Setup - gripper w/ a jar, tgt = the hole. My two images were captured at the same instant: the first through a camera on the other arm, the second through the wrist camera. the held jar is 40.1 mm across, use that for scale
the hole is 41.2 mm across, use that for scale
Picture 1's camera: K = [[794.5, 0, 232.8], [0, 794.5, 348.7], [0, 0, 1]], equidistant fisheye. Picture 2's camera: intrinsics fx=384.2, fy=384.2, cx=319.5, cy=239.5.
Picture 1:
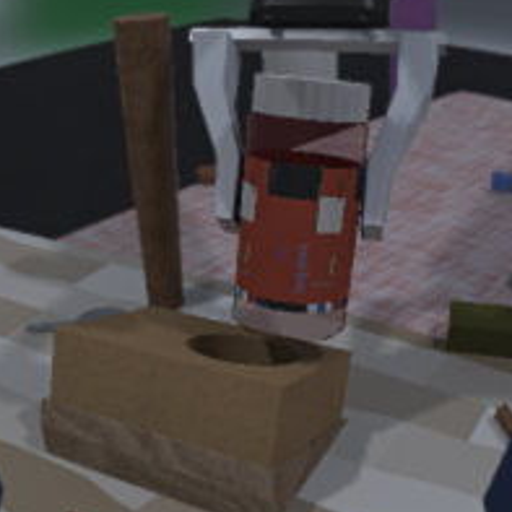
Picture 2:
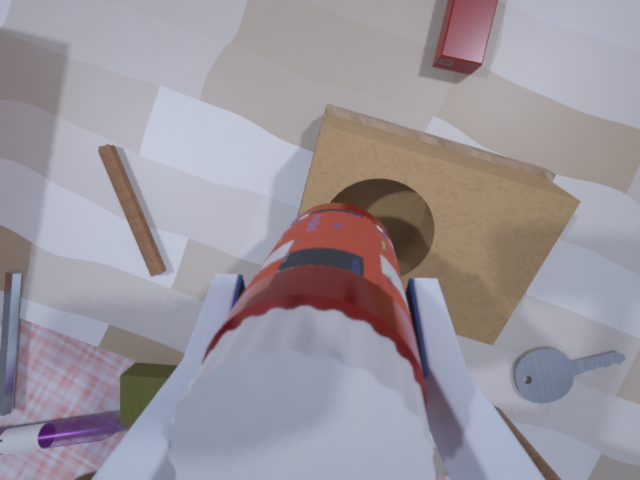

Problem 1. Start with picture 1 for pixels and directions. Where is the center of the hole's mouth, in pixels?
(243, 349)

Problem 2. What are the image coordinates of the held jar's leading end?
(288, 323)

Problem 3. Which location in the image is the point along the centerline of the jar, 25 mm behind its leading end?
(295, 255)

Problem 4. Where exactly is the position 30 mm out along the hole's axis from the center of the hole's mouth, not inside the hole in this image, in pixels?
(254, 265)

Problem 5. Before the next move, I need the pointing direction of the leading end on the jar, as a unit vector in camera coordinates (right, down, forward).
[-0.08, 0.93, 0.37]

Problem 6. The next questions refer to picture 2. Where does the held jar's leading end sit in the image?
(336, 257)

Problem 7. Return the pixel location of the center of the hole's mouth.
(376, 233)

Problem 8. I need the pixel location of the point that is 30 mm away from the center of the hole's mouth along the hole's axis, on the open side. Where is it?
(378, 274)

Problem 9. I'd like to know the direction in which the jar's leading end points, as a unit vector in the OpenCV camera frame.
[0.11, -0.30, 0.95]

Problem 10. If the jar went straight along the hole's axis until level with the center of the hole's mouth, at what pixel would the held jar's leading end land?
(338, 244)

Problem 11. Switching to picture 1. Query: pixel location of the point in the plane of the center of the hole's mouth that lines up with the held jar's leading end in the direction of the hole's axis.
(284, 352)

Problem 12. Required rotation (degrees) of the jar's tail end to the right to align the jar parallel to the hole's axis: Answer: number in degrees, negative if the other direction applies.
+2

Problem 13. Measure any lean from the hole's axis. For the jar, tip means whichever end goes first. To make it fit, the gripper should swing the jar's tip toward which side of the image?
Left

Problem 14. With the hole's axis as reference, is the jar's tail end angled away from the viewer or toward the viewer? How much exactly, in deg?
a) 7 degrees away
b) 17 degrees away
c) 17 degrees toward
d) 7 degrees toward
d

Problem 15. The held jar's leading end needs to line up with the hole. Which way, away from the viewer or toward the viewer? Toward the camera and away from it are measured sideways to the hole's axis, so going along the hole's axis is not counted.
toward

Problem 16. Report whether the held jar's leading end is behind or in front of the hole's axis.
behind

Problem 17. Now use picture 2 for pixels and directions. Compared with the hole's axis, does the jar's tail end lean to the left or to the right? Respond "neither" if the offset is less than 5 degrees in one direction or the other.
neither
